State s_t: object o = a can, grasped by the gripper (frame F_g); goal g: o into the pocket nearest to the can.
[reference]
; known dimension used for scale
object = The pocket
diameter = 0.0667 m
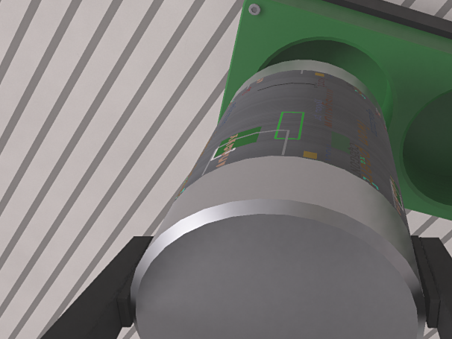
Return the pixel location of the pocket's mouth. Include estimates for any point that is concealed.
(322, 110)
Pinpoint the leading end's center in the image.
(305, 135)
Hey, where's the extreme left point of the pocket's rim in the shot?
(252, 102)
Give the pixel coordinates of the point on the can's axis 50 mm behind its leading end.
(294, 209)
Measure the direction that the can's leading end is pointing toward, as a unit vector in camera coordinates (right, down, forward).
[0.03, -0.41, 0.91]
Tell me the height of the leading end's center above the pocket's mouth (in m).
0.0341 m
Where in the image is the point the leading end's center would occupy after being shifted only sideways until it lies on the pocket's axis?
(319, 143)
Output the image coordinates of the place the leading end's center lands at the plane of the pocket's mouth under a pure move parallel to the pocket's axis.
(310, 103)
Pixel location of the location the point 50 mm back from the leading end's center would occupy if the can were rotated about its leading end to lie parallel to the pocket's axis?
(294, 209)
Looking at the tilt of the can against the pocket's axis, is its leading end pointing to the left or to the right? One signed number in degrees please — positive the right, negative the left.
0
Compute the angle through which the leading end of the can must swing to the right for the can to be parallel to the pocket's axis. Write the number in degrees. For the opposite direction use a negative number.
0
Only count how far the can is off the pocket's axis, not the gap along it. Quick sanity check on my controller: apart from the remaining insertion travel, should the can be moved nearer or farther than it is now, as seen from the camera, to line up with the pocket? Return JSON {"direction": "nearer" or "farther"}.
{"direction": "farther"}
